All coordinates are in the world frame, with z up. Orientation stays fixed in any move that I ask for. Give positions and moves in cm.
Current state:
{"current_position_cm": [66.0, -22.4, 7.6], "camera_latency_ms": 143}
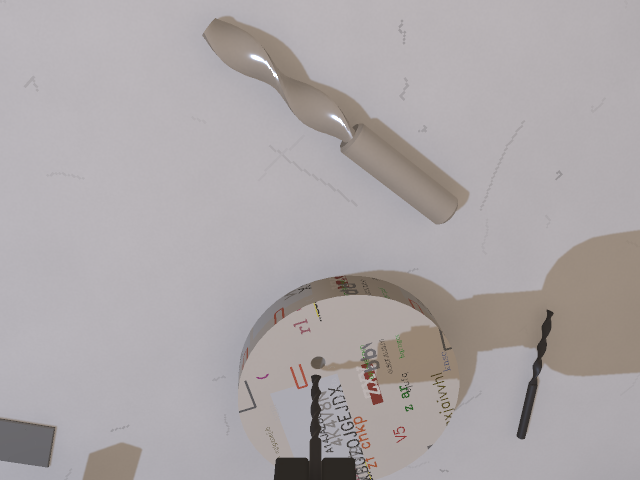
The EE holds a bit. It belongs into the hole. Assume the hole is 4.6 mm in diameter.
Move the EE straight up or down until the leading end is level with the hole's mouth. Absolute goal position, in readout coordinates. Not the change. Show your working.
Now at [66.0, -22.4, 7.6]
Move by [0.0, 0.0, -0.4]
x: 66.0 + 0.0 = 66.0
y: -22.4 + 0.0 = -22.4
z: 7.6 - 0.4 = 7.2
So: [66.0, -22.4, 7.2]
